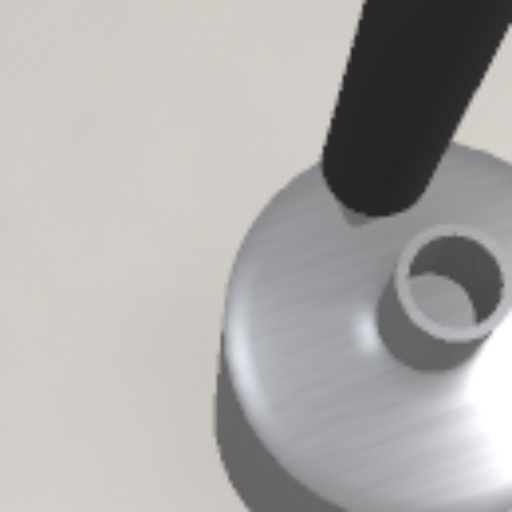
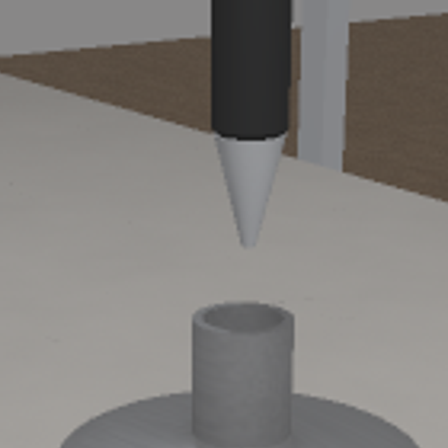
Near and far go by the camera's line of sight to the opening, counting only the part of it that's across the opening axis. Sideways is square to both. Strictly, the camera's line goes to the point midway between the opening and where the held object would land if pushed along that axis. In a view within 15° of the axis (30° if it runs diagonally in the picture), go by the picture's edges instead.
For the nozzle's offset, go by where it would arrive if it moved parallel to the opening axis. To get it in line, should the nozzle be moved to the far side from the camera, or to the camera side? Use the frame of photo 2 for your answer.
To the camera side, 15 mm.
